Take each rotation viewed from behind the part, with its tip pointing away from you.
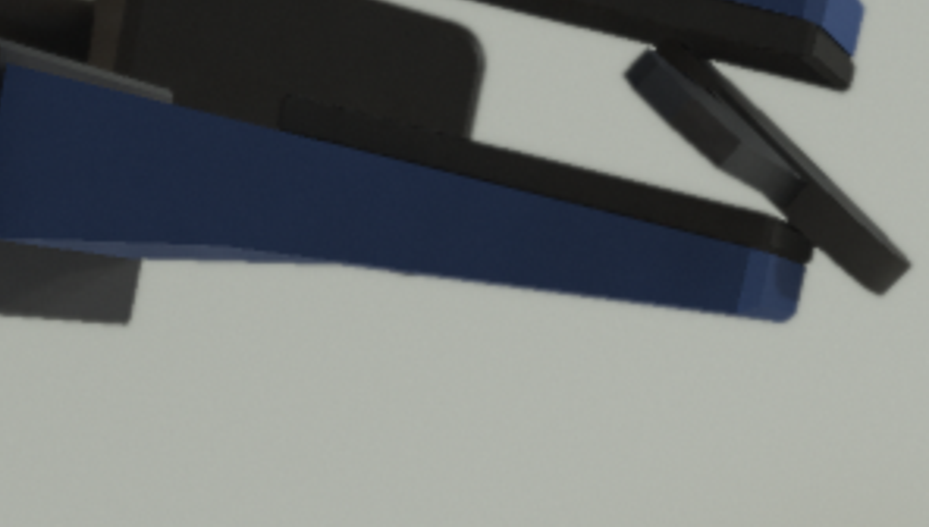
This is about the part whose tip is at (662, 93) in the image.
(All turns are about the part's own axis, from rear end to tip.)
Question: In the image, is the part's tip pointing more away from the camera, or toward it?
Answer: Toward

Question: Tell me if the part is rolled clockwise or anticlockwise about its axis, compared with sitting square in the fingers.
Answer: Anticlockwise

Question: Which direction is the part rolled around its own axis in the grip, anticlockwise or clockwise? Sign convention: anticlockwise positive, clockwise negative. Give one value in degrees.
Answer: 31
